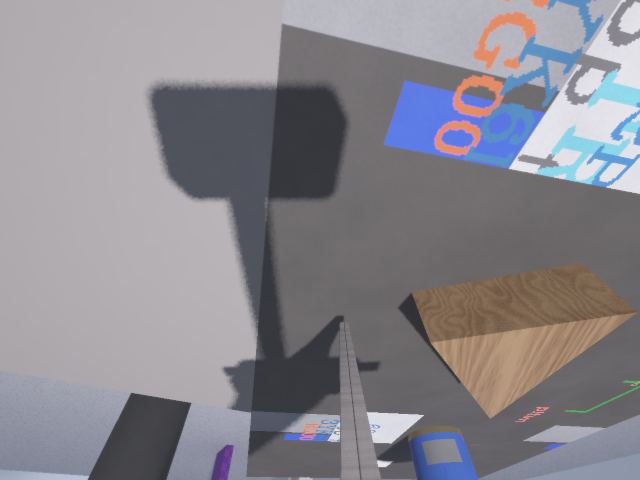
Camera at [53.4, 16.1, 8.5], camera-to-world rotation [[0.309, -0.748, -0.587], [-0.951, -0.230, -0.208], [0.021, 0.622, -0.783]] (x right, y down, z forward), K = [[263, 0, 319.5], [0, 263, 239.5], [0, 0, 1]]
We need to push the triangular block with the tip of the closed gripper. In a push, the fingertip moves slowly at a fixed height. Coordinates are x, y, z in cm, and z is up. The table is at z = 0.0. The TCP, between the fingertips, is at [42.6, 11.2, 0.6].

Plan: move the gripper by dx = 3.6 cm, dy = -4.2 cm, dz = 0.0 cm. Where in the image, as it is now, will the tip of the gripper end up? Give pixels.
[455, 295]

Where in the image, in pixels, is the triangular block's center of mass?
[496, 342]

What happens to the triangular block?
It slides, and turns clockwise by about 20° (seen from above).

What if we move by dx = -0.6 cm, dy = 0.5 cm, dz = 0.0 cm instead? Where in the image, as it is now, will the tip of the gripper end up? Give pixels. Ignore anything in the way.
[330, 328]
